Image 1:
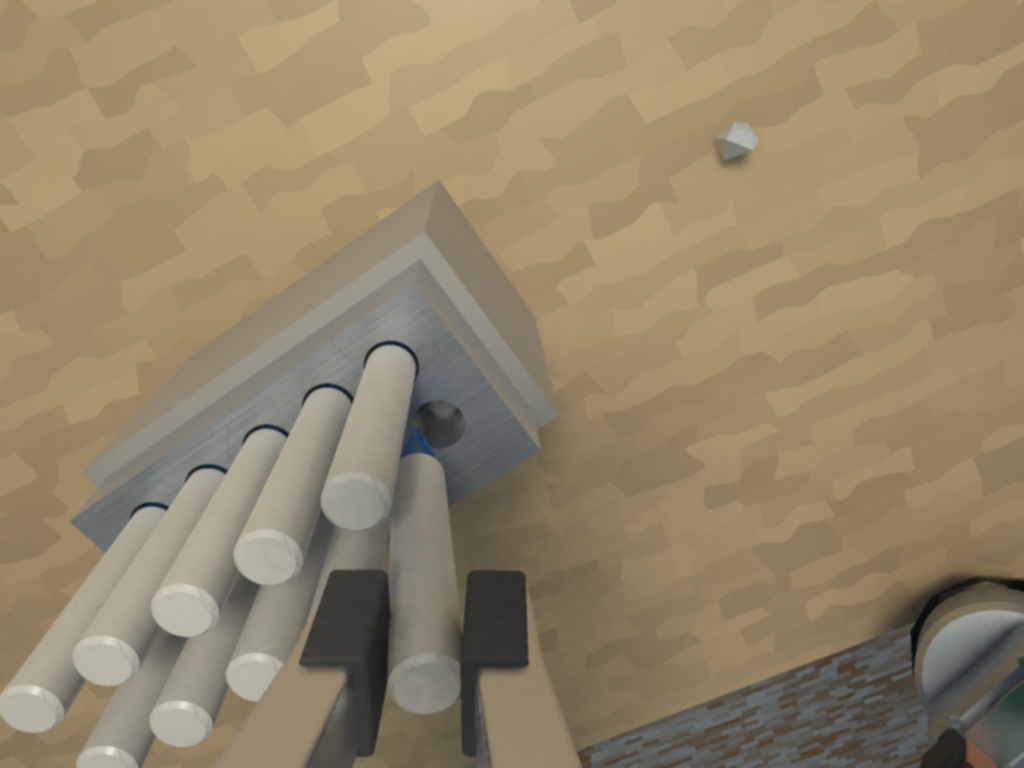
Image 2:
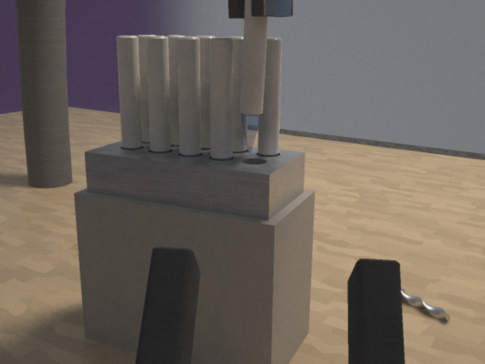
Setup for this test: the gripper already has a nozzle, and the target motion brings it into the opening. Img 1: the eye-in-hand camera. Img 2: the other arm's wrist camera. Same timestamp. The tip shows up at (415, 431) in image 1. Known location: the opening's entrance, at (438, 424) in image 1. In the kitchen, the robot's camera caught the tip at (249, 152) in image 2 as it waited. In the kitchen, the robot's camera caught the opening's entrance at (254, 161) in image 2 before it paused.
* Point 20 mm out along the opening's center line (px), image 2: (255, 125)
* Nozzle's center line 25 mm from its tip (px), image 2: (251, 108)
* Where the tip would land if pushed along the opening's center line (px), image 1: (416, 425)

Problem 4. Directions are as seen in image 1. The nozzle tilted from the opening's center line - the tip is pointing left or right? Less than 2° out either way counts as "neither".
Left

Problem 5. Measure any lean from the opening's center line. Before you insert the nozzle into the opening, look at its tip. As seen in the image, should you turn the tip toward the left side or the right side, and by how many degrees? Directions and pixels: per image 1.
The right side, 5 degrees
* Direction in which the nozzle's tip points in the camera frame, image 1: [-0.14, -0.40, 0.91]
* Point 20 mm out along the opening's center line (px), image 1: (435, 461)

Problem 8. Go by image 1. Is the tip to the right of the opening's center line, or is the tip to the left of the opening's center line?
Left

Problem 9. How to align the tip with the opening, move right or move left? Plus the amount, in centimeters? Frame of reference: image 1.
Right, 0.6 cm
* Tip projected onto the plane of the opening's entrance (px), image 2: (249, 159)

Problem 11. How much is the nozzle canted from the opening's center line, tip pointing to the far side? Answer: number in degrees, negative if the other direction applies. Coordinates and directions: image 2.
4

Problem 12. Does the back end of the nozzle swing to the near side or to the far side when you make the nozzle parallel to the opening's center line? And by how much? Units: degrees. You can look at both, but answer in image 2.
Far side, 4°
